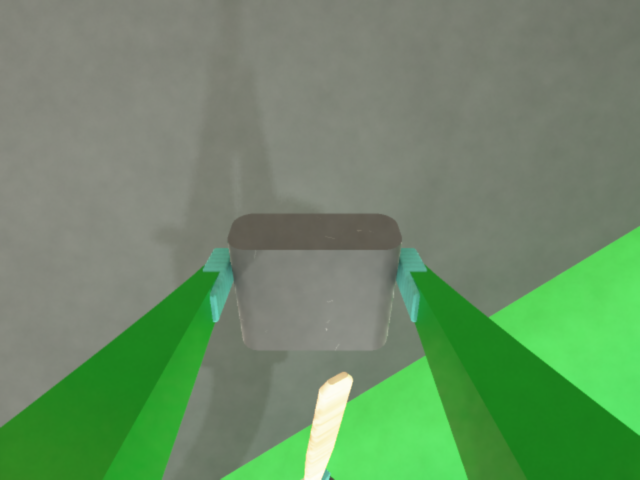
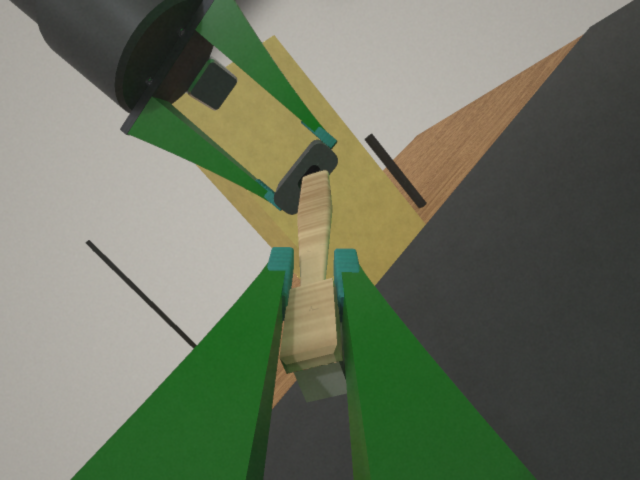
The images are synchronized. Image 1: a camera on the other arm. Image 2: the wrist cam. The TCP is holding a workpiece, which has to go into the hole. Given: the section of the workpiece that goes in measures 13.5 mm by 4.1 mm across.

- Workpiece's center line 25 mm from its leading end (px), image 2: (315, 189)
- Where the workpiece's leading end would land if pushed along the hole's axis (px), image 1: (340, 328)
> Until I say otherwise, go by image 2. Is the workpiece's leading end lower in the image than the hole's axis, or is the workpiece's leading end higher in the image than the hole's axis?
Higher
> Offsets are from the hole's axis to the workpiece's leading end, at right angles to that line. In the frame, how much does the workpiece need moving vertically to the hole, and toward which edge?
5.0 mm, toward the bottom edge
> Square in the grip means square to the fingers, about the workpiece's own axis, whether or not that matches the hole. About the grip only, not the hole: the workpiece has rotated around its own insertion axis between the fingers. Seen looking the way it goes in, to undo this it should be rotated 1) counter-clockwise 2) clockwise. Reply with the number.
2
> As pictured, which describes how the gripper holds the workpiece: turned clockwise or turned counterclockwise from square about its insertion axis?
It's held turned counterclockwise from square.
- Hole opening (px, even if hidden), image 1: (322, 326)
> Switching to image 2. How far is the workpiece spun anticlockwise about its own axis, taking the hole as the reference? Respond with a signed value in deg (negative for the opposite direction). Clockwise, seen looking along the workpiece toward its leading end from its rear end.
-33
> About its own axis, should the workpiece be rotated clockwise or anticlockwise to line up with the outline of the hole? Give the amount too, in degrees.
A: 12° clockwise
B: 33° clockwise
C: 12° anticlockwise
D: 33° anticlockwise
D
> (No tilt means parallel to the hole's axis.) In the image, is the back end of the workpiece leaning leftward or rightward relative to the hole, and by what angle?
Leftward, 2°
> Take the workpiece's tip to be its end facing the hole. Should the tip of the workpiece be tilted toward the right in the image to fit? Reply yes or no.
no
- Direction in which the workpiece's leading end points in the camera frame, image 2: [0.01, -0.42, 0.91]
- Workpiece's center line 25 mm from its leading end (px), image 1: (328, 416)
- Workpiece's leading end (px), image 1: (337, 378)
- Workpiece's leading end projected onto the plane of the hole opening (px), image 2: (314, 168)
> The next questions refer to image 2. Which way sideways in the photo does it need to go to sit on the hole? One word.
left
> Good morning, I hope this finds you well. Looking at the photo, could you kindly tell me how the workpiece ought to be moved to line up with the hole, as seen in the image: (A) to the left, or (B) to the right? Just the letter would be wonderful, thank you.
A
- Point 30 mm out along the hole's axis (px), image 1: (321, 385)
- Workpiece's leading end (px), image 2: (315, 175)
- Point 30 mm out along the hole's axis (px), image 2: (310, 187)
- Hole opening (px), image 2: (309, 177)
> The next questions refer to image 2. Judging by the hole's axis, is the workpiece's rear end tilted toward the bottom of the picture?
Yes
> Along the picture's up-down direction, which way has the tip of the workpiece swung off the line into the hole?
Upward
